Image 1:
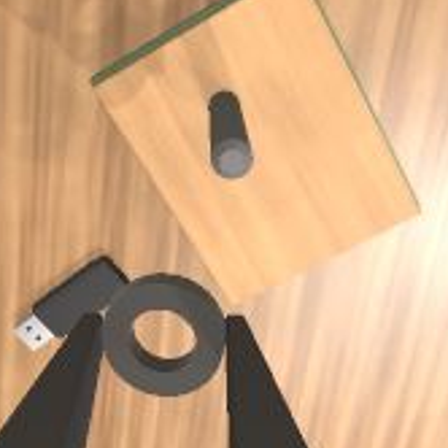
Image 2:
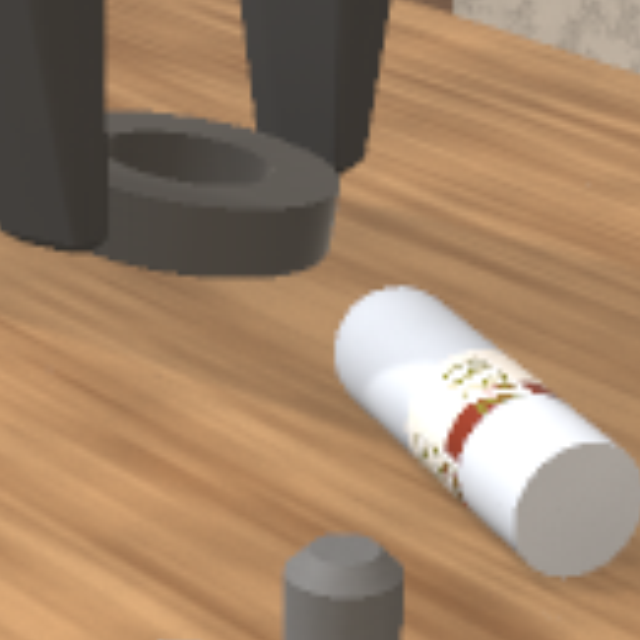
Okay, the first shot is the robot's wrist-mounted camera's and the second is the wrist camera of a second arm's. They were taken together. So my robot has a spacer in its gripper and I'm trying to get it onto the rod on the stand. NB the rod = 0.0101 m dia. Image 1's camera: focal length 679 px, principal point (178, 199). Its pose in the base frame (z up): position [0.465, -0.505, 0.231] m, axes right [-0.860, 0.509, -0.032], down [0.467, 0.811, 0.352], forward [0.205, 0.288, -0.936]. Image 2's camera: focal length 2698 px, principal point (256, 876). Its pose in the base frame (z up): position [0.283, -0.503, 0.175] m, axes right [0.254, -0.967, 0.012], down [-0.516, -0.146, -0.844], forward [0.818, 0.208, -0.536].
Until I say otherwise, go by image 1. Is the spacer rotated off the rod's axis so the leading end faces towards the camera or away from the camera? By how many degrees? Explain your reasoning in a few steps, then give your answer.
Leading end at (166, 328)
10 mm back along its center line: (158, 349)
If it were straight, that would be at (164, 352)
The difference has a component of 3.0 px towards the camera
At about 3.89 px/mm, that's 3.0 / 3.89 = 0.8 mm
Its tail end leans asin(0.8 / 10) = 5° that way, so its leading end points away from the camera
=> Away, 5 deg
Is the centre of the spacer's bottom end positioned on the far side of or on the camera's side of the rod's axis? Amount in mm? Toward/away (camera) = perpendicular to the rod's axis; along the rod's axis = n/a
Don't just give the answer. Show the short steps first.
Image 1: leading end at (166, 328), rod at (232, 162)
Image 2: leading end at (177, 226), rod at (345, 549)
Let g be the gap along the axis, d the offset away from image 1's camera, and s the offset to the right in image 1
s ≈ -15.2 mm
In image 1 it looks 36.3 mm out along the axis: 0.3 g + 0.94 d + 0.15 s = 36.3
In image 2 it looks 28.9 mm out along the axis: 0.9 g + 0.29 d - 0.32 s = 28.9
Solving: g = 15.0 mm, d = 36.2 mm
=> Far side, 36.2 mm
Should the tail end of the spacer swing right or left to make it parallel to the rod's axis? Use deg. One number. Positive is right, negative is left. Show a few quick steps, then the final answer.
Leading end at (166, 328)
10 mm back along its center line: (158, 349)
If it were straight, that would be at (164, 352)
The difference has a component of 5.6 px left
At about 4.53 px/mm, that's 5.6 / 4.53 = 1.2 mm
Its tail end leans asin(1.2 / 10) = 7° that way, so its leading end points right
=> 7
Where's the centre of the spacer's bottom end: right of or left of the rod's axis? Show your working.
Leading end at (166, 328), rod at (232, 162)
Gap along the axis ≈ 15.0 mm
Pushed straight on, it lands at (169, 297)
Its miss has a component of 62.1 px left
Scale that way ≈ 4.08 px/mm
Offset = 62.1 / 4.08 = 15.2 mm
=> Left
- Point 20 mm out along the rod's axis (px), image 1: (236, 190)
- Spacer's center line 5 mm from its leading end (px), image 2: (184, 173)
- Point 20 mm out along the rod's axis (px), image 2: (352, 319)
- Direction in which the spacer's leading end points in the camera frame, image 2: [-0.15, 0.85, 0.50]
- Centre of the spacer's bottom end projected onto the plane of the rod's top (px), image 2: (177, 381)
